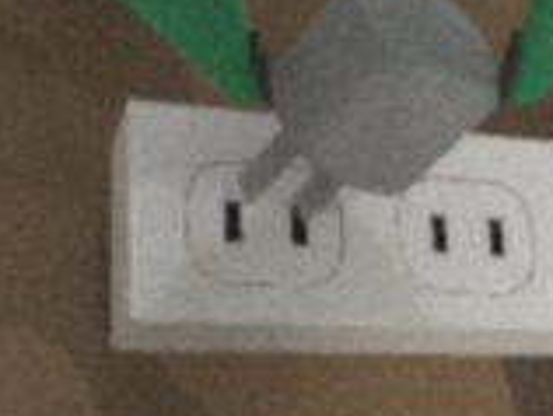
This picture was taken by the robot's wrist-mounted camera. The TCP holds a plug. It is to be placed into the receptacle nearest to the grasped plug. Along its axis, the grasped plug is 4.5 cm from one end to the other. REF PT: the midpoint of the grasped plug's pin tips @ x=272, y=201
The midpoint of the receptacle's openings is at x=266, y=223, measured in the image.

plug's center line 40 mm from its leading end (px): x=417, y=50
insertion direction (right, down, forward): [-0.36, 0.27, 0.89]
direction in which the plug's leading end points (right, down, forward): [-0.64, 0.56, 0.52]
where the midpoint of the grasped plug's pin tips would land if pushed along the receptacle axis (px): x=262, y=213
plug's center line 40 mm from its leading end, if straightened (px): x=345, y=108
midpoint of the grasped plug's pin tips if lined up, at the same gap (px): x=276, y=211
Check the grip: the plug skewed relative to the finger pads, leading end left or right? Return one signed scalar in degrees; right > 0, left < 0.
-40
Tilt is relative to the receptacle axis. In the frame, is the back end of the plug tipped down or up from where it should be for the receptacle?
up
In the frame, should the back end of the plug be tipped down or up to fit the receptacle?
down
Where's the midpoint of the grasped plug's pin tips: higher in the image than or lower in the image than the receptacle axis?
higher
